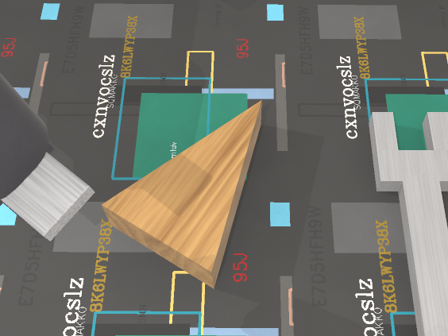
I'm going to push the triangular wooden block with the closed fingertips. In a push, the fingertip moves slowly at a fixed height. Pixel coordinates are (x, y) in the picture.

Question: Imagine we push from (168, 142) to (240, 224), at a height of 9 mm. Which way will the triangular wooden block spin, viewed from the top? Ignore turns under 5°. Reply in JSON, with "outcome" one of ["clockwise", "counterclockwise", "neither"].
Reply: {"outcome": "clockwise"}
